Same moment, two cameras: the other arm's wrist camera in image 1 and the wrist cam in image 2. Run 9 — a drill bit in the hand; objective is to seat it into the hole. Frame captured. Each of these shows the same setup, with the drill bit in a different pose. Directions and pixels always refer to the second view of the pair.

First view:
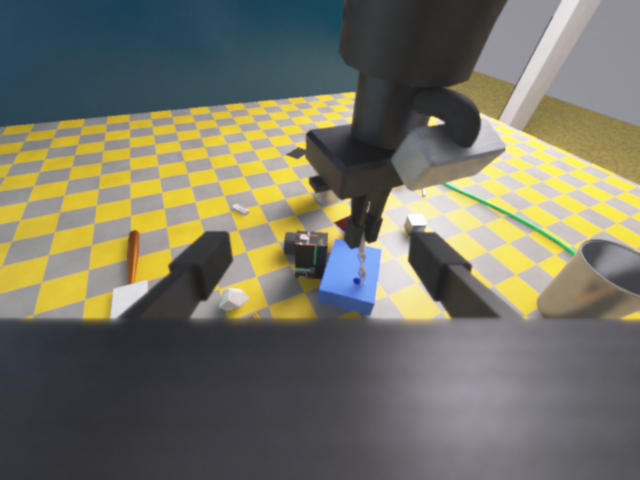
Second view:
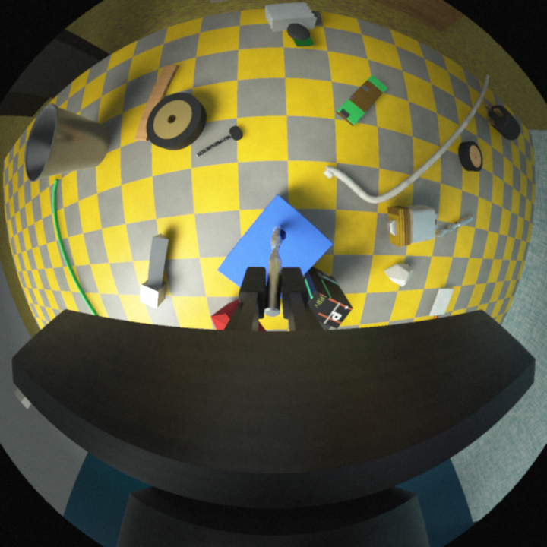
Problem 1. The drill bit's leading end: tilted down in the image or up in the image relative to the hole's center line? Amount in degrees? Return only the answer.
25 degrees up
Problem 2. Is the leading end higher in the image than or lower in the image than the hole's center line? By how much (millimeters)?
6 mm higher
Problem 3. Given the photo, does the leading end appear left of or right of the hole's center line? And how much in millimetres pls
2 mm left
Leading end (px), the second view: (277,227)
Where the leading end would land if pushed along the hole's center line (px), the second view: (277,226)
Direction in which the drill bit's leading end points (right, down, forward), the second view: [0.05, -0.74, 0.67]
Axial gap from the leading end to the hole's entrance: 1 mm

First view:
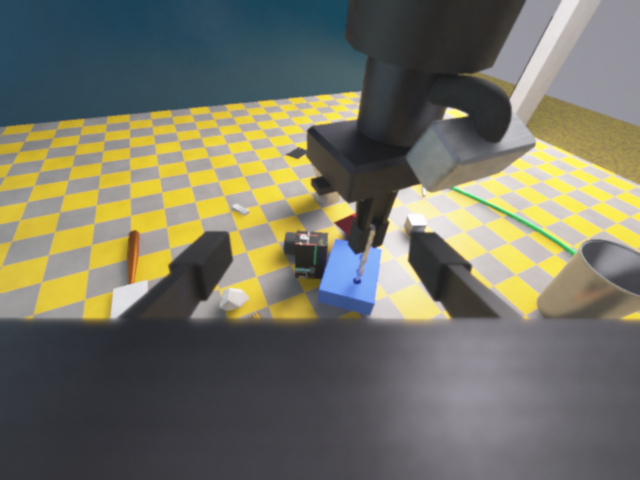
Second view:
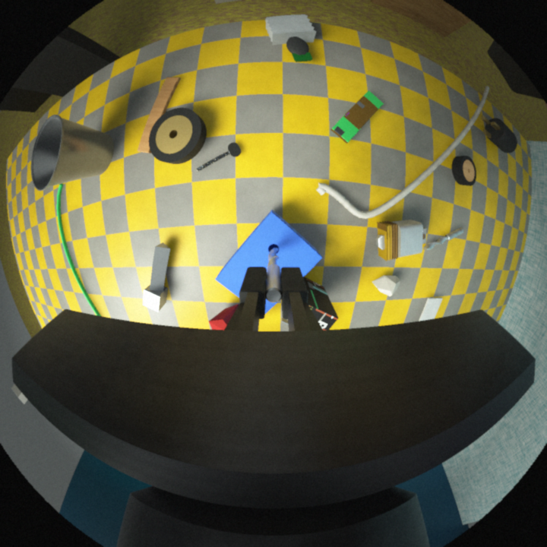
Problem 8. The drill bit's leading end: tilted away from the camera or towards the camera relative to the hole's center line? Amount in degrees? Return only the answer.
0 degrees
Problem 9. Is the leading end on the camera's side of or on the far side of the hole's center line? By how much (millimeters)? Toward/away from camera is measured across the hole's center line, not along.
0 mm
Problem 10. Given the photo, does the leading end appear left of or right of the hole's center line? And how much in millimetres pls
0 mm
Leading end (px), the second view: (273,251)
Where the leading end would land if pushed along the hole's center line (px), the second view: (273,249)
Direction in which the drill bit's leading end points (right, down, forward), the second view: [0.00, -0.39, 0.92]
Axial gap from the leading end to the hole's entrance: 5 mm
